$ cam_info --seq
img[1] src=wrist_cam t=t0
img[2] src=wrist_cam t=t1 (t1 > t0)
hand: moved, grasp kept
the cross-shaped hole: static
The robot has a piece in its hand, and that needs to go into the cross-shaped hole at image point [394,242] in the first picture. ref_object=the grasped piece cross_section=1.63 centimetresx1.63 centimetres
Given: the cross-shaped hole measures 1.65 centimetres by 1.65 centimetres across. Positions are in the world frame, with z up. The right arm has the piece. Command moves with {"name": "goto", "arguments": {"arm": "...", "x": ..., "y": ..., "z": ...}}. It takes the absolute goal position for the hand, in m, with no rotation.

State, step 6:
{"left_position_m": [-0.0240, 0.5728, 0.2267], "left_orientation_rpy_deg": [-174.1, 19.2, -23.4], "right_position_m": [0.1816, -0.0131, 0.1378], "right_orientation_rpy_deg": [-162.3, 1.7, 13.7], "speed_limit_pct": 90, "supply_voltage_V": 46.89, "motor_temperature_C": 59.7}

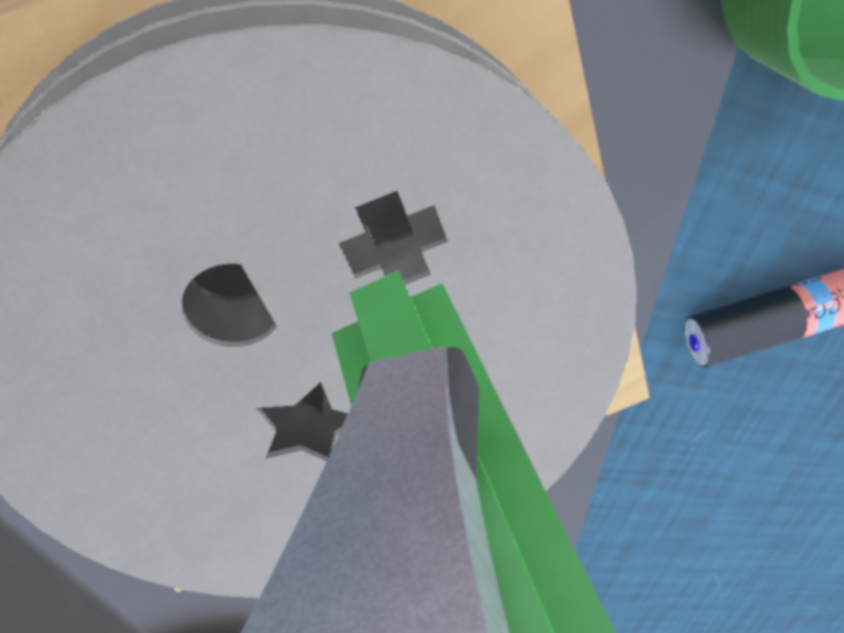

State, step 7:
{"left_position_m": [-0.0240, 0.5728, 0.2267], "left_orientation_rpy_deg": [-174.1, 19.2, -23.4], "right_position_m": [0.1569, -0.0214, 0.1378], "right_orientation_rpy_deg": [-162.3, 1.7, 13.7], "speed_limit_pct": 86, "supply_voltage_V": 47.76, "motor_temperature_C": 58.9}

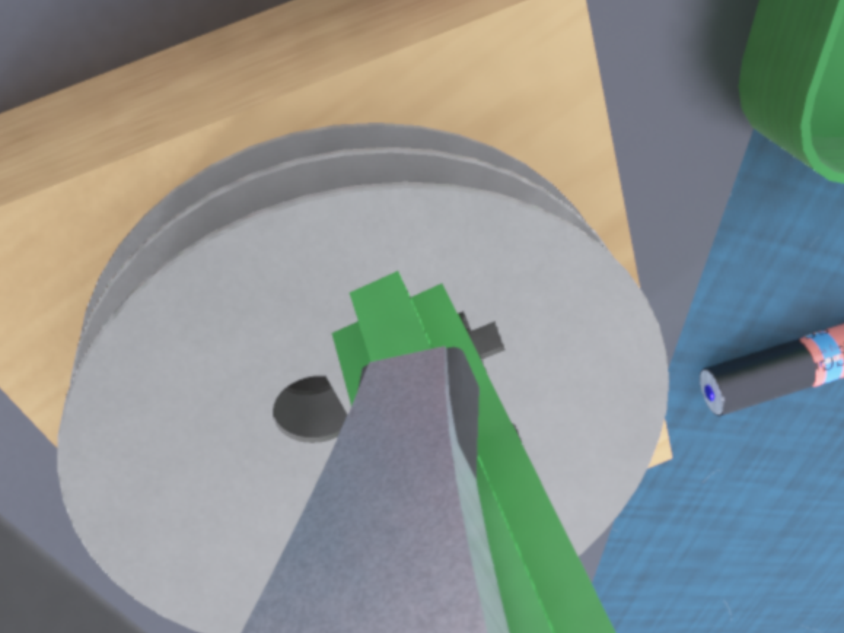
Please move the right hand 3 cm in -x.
{"name": "goto", "arguments": {"arm": "right", "x": 0.1269, "y": -0.0214, "z": 0.1378}}
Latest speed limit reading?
86%
